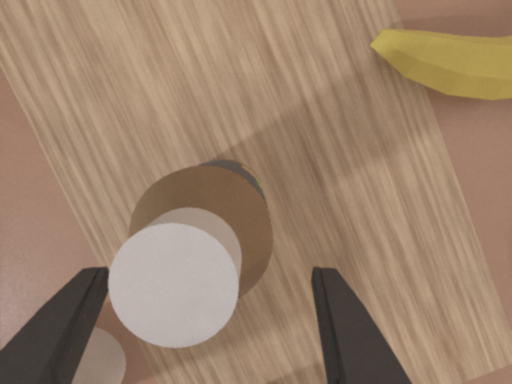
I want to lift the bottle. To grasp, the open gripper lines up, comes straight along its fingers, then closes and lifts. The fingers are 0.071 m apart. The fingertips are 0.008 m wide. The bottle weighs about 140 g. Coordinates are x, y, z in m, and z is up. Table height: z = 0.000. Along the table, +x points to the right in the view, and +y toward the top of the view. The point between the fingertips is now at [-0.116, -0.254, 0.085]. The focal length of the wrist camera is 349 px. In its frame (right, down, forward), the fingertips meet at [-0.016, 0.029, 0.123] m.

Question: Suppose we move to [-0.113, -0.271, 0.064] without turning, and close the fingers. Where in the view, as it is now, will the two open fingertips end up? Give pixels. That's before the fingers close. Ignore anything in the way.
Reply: [139, 293] and [308, 293]

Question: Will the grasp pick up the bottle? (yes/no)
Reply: no

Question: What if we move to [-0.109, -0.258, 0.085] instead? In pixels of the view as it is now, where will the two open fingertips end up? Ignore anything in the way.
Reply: [130, 283] and [330, 283]

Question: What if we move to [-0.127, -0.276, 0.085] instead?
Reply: [82, 331] and [279, 330]

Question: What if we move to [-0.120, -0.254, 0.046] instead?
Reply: [134, 243] and [287, 243]

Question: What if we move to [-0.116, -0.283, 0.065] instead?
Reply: [133, 322] and [302, 322]
